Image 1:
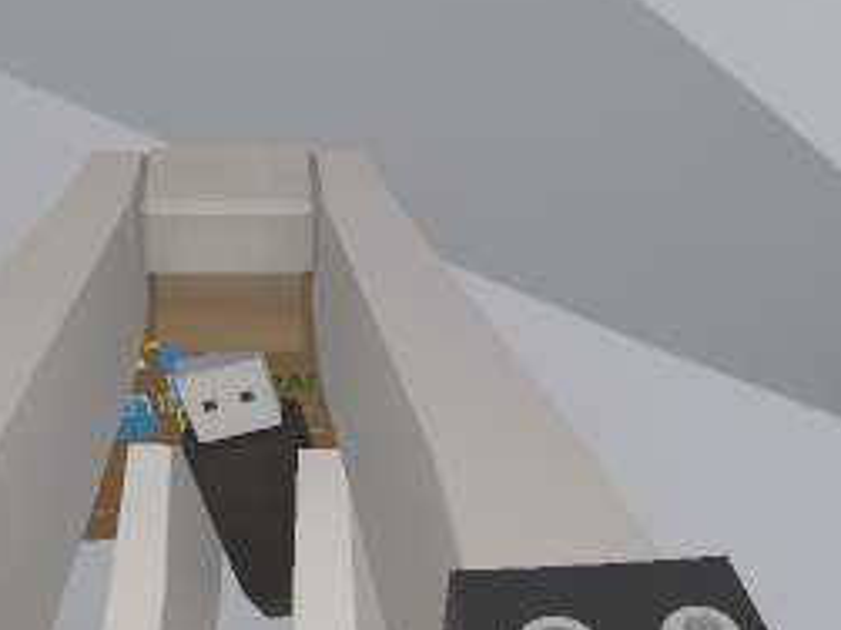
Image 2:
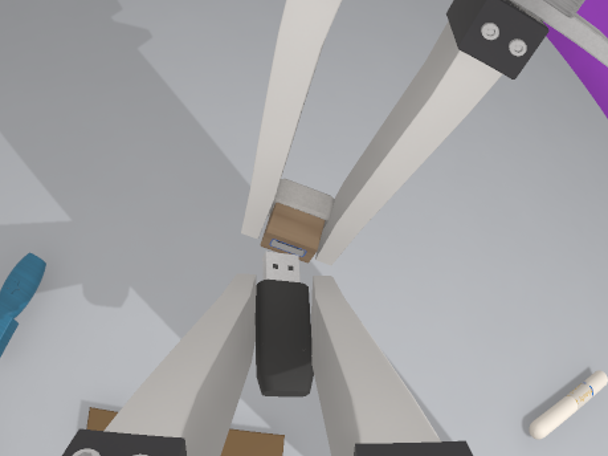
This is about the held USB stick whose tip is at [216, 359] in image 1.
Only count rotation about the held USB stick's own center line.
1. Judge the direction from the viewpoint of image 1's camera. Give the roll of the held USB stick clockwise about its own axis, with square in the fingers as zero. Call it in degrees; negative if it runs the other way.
-18
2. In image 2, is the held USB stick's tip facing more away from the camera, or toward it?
Away
